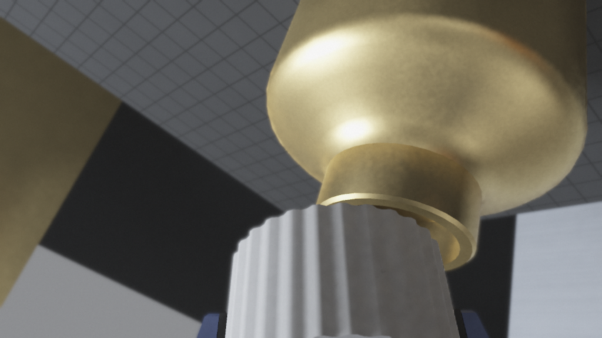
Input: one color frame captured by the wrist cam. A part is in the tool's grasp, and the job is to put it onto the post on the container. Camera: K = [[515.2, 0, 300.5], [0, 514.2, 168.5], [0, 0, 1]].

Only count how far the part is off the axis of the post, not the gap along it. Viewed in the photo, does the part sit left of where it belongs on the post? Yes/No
Yes
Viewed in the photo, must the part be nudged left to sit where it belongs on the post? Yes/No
No
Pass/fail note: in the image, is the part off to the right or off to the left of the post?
Off to the left
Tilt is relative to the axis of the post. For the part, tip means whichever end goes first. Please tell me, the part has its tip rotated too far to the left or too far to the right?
Too far to the left.
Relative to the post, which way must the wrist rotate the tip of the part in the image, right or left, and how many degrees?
Right, 16 degrees
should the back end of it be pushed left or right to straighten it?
left
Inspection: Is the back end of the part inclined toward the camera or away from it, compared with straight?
The back end is inclined 12° toward the camera.
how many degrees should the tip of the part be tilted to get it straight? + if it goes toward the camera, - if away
+12°
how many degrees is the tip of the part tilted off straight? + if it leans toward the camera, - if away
-12°
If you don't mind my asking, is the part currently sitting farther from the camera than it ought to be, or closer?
closer
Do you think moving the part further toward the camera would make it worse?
Yes
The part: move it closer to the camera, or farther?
Farther
